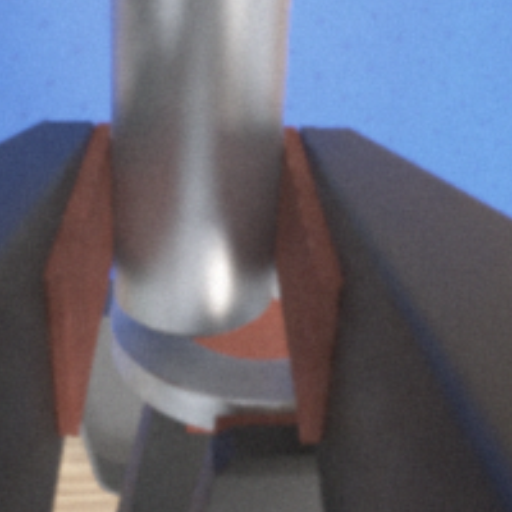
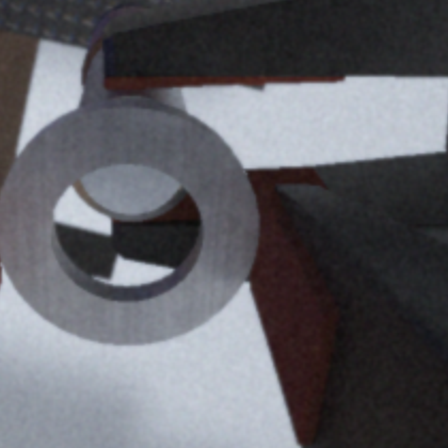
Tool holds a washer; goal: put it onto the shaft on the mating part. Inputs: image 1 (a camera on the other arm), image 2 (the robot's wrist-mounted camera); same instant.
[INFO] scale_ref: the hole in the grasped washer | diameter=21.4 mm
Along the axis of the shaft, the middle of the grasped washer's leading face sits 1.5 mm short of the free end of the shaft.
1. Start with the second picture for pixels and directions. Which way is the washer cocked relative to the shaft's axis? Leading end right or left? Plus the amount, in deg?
0.0 degrees

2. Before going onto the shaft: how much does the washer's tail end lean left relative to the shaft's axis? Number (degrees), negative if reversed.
0.0

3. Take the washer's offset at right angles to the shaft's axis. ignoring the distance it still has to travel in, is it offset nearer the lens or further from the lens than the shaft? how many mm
further from the lens, 8.3 mm

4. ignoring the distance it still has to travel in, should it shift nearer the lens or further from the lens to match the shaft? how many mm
nearer the lens, 8.3 mm
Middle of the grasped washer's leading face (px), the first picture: (258, 309)
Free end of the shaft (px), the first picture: (192, 302)
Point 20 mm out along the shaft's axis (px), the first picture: (190, 422)
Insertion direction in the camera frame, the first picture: [0.03, -0.95, -0.30]
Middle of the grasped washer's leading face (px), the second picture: (127, 221)
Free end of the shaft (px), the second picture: (131, 165)
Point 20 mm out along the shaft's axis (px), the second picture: (130, 223)
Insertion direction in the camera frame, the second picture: [0.04, -0.29, 0.96]
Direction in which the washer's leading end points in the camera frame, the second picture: [0.04, -0.29, 0.96]
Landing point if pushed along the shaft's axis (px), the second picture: (127, 217)
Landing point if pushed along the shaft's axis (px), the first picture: (259, 299)
